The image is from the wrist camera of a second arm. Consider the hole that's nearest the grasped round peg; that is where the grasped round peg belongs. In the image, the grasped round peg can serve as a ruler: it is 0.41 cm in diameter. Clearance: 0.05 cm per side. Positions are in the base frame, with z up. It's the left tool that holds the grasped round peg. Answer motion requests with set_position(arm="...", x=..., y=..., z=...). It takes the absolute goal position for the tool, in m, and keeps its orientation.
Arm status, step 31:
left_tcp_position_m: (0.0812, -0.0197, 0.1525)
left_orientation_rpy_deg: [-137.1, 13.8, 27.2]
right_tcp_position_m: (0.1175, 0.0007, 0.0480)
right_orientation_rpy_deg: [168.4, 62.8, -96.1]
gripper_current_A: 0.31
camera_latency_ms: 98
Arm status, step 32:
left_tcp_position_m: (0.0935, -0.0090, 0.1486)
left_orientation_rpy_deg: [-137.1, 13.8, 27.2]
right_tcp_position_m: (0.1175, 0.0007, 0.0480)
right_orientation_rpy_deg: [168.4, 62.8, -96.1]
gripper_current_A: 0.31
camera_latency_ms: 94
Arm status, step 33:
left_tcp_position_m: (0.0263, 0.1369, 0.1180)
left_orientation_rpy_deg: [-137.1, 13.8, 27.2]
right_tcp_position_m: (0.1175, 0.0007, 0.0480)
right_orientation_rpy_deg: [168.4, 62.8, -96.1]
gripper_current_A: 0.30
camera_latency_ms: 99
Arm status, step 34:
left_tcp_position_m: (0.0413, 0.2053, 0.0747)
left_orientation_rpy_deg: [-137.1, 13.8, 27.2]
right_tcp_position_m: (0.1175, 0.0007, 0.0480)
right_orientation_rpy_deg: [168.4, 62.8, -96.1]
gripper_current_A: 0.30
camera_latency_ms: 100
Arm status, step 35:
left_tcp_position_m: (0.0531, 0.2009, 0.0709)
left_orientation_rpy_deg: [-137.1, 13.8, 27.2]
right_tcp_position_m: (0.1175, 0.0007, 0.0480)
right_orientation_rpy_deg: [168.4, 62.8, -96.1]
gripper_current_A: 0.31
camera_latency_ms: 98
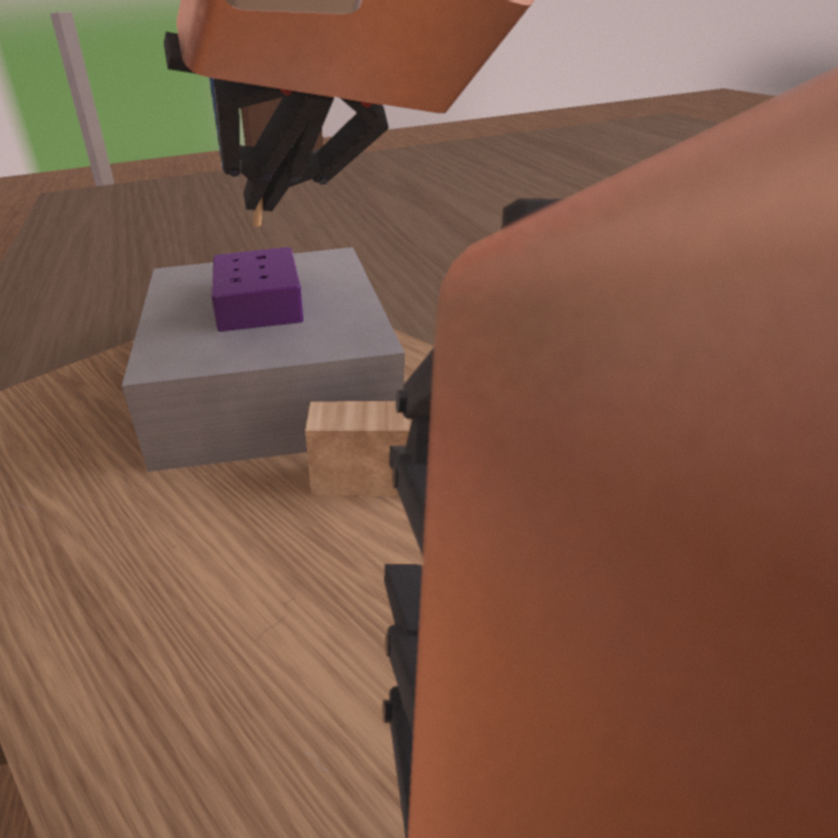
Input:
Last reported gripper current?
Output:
0.31 A
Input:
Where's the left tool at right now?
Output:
(0.0531, 0.2009, 0.0709)
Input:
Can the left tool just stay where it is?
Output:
set_position(arm="left", x=0.0531, y=0.2009, z=0.0709)
